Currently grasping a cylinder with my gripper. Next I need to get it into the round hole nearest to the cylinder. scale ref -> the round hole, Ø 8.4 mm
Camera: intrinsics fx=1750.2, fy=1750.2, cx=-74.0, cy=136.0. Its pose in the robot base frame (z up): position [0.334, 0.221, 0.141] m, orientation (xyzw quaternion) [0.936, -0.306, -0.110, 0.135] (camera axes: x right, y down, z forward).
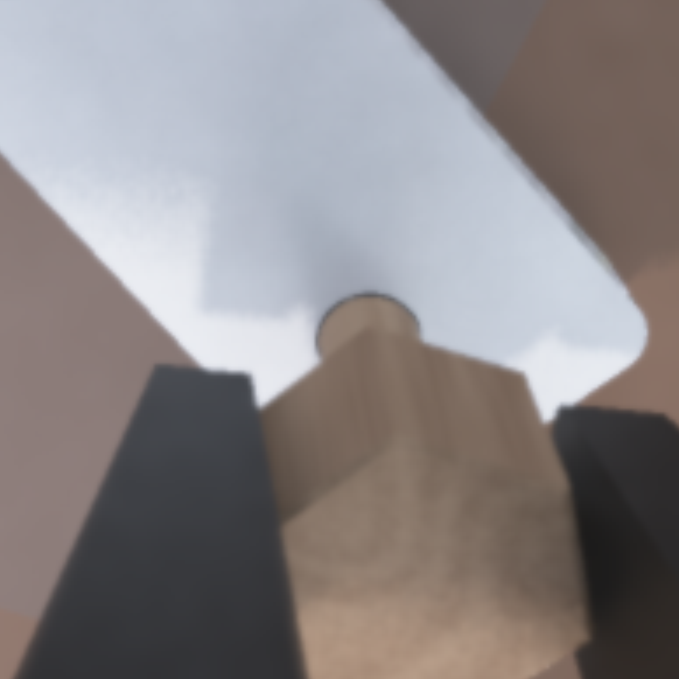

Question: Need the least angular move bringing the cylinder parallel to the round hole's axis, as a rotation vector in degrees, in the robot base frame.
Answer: [-1, 2, 0]
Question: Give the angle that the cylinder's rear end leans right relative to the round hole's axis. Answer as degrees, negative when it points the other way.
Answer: -1
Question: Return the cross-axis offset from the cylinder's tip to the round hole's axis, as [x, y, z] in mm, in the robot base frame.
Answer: [0.0, 0.0, 0.0]
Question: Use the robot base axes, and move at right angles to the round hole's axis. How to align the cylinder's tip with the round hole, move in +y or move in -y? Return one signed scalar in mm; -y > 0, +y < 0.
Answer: 0.0
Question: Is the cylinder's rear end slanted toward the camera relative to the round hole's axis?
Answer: No
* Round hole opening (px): [368, 340]
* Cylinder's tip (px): [369, 341]
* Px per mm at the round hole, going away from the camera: 11.4
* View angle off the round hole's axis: 26°
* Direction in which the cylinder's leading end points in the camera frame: [0.13, -0.35, 0.93]
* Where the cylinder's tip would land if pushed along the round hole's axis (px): [368, 340]
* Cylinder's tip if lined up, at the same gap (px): [369, 342]
